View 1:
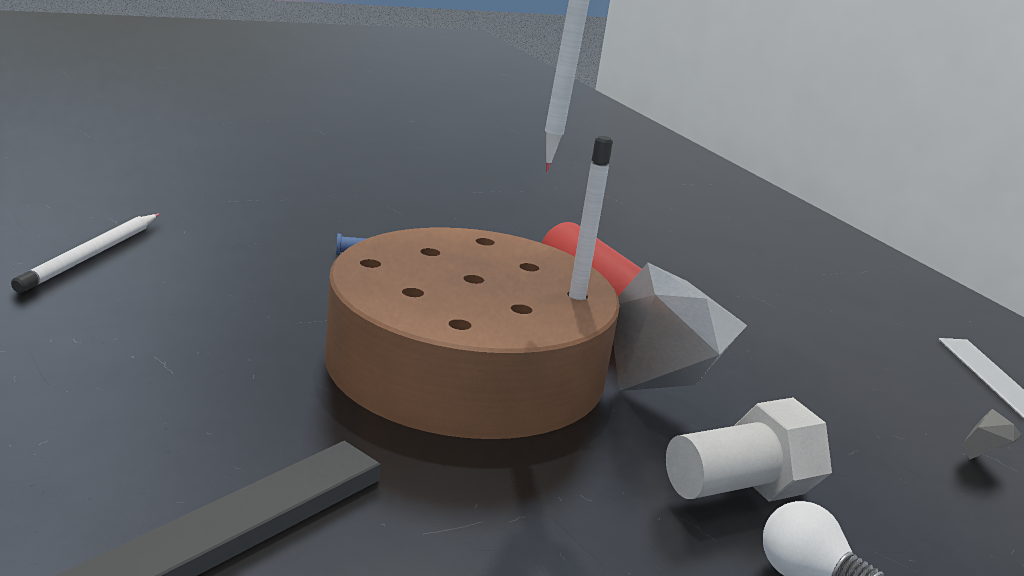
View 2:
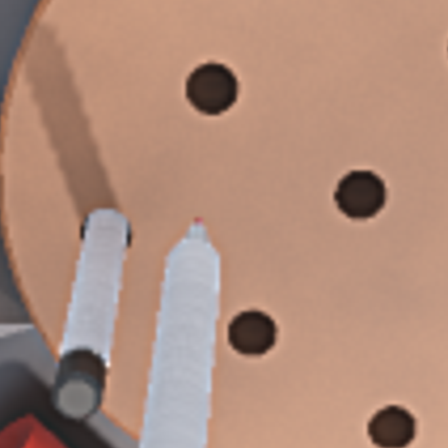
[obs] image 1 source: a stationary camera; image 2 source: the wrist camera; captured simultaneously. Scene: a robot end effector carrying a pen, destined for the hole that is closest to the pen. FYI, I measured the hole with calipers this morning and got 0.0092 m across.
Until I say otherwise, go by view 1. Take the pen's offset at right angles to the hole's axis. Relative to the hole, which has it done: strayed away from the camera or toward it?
away

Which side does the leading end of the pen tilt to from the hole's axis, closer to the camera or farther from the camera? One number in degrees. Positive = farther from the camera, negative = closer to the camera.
-3

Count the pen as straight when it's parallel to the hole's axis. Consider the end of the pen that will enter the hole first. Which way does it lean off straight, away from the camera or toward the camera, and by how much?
Toward the camera, 3°

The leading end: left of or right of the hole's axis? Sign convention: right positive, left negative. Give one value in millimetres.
2

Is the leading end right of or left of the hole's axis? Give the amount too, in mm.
right, 2 mm

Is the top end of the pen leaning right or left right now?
Right
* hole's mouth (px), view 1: (521,309)
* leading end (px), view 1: (546,172)
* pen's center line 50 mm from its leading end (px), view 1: (571,43)
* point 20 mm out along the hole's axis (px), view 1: (528,264)
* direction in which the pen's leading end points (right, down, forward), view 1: [-0.17, 0.92, 0.36]
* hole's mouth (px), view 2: (212,88)
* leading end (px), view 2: (198,219)
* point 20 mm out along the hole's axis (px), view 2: (211,121)
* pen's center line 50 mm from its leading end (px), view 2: (180,377)
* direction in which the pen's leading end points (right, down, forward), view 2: [0.03, -0.47, 0.88]
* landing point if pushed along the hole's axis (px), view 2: (204,107)
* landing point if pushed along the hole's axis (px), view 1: (526,306)
